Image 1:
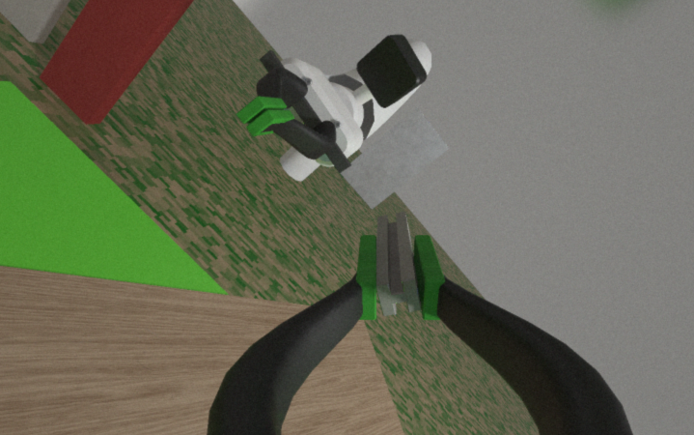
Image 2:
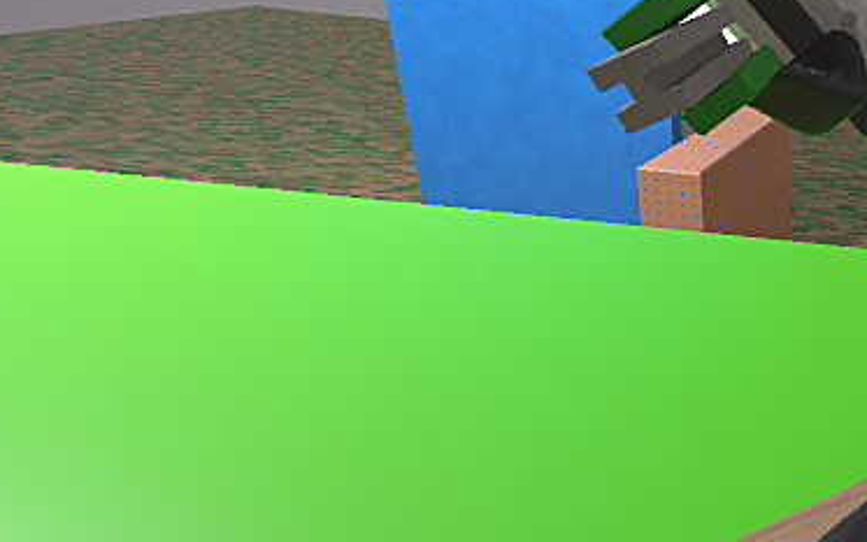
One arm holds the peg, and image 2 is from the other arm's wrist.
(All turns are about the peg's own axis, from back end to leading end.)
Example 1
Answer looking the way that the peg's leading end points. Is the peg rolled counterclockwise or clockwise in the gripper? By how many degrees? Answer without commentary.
counterclockwise, 13°
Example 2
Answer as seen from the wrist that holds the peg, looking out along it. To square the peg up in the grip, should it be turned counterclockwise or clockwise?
clockwise
